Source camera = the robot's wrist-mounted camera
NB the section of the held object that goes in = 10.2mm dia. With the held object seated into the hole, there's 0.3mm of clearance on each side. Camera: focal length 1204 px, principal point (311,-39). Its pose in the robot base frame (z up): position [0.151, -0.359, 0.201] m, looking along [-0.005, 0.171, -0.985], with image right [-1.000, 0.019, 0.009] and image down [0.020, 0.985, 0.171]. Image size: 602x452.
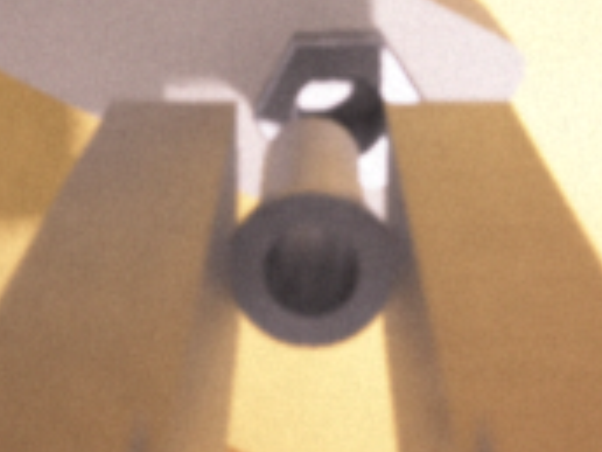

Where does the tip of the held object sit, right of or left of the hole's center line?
left
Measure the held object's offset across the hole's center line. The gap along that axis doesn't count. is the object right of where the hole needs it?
no
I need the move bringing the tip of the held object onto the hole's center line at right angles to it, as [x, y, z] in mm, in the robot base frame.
[-3.7, 0.6, 0.0]
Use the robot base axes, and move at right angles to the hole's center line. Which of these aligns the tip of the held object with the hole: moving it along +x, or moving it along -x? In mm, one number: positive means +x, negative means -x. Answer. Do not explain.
-3.7
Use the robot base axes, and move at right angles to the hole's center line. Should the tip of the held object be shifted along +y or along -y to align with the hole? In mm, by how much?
0.6 mm +y
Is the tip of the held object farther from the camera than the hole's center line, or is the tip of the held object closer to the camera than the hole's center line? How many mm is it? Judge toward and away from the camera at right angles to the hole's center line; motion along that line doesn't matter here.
0.8 mm closer
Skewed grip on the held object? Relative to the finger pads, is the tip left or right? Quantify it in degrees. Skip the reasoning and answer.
0°
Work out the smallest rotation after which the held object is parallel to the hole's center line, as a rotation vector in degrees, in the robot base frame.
[0, 0, 0]
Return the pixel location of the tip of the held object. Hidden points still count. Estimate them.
(311,164)
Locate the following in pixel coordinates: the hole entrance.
(341,116)
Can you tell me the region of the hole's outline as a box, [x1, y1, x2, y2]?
[295, 73, 386, 160]
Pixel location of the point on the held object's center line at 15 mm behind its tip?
(311,220)
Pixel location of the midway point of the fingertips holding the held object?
(311,218)
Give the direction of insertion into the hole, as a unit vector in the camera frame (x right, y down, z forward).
[-0.01, -0.17, 0.99]
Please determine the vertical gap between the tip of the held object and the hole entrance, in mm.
18.4
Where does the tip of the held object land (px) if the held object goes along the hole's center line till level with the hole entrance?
(310,112)
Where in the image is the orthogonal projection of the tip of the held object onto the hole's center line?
(347,169)
